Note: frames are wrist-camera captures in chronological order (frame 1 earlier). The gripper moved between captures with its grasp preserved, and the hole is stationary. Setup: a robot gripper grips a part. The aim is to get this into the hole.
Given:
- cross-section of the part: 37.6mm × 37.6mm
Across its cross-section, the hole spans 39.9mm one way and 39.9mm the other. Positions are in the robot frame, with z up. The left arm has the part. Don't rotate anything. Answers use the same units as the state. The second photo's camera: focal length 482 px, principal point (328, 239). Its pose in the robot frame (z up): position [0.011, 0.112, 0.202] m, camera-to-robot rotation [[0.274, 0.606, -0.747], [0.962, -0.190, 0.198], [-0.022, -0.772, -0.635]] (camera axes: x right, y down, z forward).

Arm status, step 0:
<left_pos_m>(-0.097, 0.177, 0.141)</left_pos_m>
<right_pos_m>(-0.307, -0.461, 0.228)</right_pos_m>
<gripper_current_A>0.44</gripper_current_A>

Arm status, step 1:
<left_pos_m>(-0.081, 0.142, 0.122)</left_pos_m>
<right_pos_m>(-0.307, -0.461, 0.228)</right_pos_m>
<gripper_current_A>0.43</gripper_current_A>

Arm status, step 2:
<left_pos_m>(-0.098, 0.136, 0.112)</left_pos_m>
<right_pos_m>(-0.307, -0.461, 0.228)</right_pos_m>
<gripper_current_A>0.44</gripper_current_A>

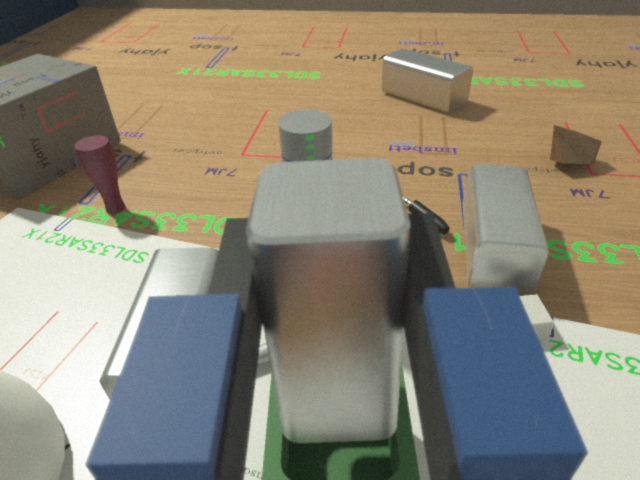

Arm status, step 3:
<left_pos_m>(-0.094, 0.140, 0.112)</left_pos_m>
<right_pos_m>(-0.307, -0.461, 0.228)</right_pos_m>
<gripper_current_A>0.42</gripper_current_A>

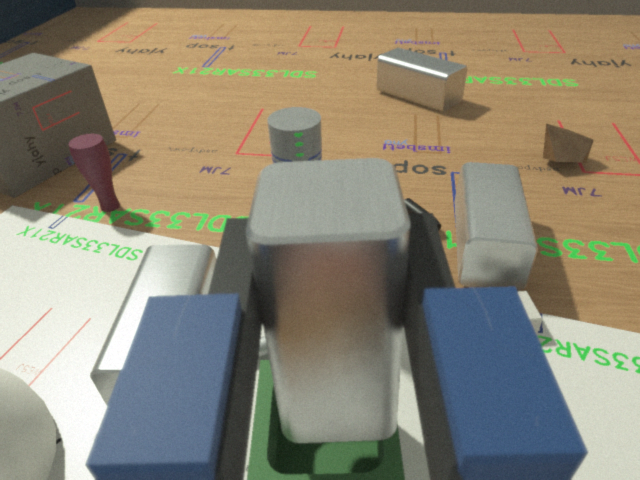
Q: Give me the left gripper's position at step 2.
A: (-0.098, 0.136, 0.112)
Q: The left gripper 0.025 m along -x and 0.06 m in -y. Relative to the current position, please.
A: (-0.025, -0.060, 0.000)
